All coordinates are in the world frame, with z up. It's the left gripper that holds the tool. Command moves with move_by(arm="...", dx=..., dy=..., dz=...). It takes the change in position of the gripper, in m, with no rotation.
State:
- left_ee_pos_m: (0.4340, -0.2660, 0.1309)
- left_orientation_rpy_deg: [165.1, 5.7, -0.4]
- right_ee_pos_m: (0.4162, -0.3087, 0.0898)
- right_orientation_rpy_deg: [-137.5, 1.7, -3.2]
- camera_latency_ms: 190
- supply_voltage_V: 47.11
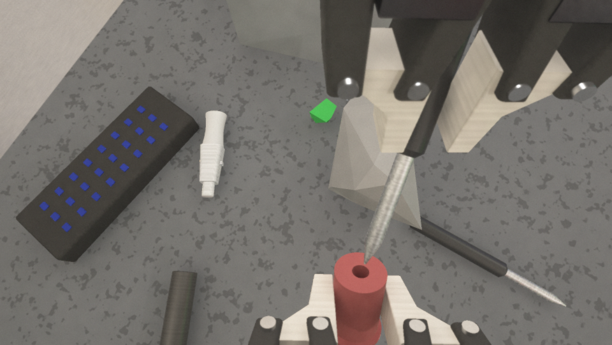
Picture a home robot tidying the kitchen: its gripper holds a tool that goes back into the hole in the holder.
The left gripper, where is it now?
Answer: (0.4340, -0.2660, 0.1309)
